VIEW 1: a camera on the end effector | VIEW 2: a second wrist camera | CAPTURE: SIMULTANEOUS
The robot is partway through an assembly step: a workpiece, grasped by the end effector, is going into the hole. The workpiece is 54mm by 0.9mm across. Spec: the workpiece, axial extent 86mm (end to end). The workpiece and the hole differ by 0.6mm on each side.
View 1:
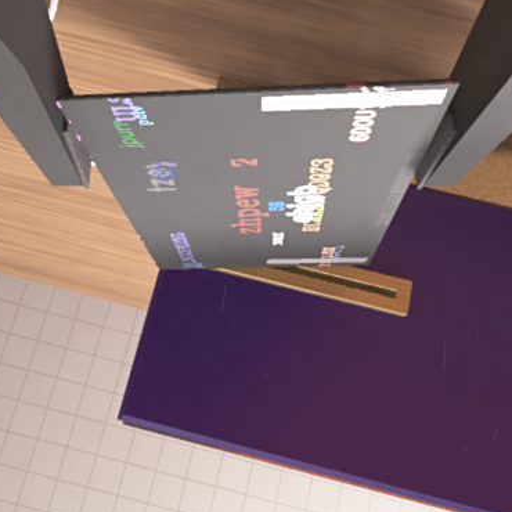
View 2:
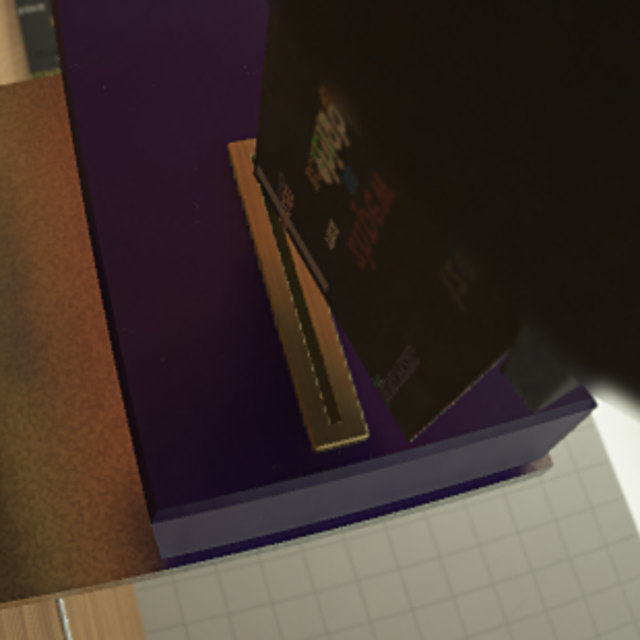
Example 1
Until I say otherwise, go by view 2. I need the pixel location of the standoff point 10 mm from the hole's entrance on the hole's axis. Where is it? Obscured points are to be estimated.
x=297, y=254

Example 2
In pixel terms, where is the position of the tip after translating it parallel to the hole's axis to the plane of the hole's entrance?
x=324, y=323

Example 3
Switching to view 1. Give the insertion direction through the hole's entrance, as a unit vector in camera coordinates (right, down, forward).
[-0.01, 0.31, 0.95]

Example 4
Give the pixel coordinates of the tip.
x=262, y=265

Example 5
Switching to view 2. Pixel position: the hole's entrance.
x=293, y=279

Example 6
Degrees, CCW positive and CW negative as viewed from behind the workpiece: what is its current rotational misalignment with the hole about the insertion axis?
14°

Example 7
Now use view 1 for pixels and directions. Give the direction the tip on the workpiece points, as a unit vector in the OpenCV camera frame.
[0.09, 0.36, 0.93]

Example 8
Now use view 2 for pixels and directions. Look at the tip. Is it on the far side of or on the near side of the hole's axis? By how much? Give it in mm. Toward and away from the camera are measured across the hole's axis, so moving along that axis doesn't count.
Near side, 7 mm

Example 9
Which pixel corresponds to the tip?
x=329, y=303

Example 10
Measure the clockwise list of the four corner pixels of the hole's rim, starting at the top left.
x=251, y=156, x=261, y=154, x=341, y=418, x=329, y=421

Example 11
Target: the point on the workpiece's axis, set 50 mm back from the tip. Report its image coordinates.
x=374, y=178

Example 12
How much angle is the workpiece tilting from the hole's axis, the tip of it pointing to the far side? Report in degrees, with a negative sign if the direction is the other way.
7

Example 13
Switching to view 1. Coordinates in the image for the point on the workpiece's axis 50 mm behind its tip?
x=258, y=191

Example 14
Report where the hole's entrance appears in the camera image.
x=296, y=270

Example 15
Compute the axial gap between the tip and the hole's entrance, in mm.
9 mm

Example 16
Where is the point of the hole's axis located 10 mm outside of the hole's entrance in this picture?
x=301, y=261

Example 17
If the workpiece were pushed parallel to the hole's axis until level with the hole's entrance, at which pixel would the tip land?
x=259, y=272
